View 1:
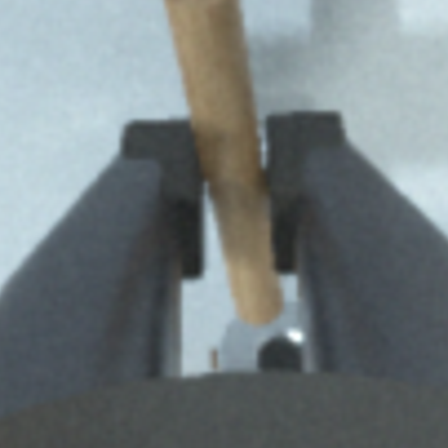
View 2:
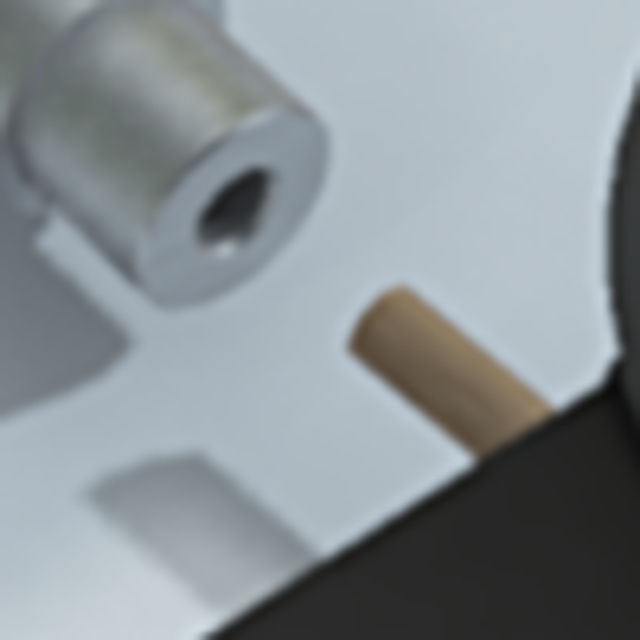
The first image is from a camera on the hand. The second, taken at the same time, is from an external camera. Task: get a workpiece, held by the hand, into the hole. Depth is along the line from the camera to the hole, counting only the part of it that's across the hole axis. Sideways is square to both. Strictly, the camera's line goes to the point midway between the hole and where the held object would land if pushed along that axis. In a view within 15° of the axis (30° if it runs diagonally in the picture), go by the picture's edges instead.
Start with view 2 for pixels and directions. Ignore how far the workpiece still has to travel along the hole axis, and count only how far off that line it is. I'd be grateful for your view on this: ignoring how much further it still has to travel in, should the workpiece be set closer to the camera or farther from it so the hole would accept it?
closer

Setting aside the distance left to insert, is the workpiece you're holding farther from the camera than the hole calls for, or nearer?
Farther
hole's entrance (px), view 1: [282, 356]
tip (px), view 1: [259, 302]
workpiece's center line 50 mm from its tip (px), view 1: [220, 94]
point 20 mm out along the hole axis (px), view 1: [281, 299]
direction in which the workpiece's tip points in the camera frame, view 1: [0.07, 0.48, 0.88]
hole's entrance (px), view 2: [237, 212]
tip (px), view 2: [380, 322]
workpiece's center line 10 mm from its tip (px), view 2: [471, 397]
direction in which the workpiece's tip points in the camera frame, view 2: [-0.64, -0.59, 0.49]
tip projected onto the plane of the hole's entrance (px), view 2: [267, 216]
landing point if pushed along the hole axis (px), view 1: [261, 341]

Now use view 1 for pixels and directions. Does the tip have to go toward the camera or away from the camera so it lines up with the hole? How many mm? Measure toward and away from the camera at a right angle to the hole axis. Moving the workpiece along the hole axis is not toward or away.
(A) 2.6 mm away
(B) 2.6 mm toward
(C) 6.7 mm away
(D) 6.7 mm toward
B
